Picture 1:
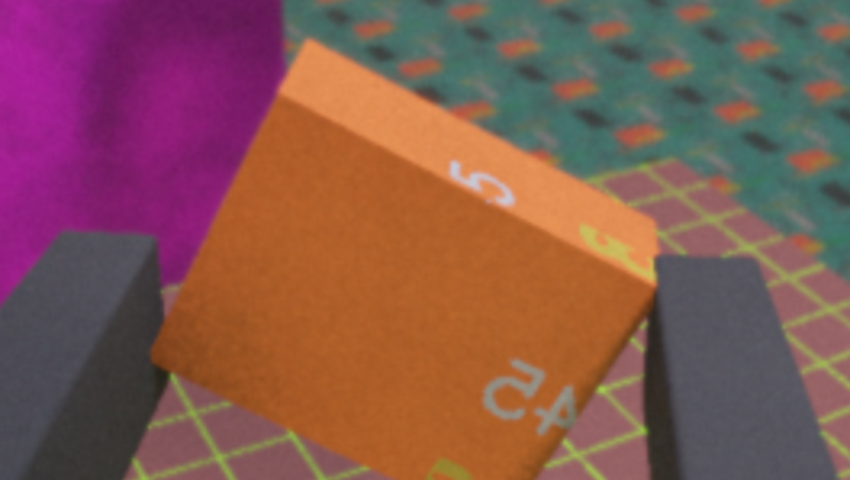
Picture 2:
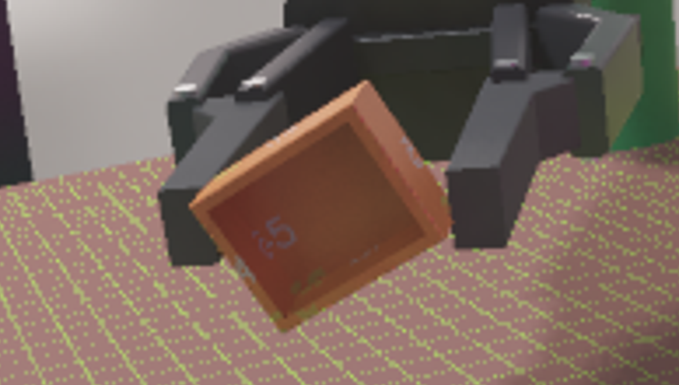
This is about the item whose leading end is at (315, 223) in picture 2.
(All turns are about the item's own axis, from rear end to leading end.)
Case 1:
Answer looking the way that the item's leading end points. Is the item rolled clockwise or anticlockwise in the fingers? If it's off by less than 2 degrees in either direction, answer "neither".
clockwise

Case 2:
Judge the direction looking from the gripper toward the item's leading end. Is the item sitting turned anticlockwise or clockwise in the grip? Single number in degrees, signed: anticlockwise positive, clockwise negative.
-27

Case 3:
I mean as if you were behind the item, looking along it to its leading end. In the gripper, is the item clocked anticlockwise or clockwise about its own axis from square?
clockwise
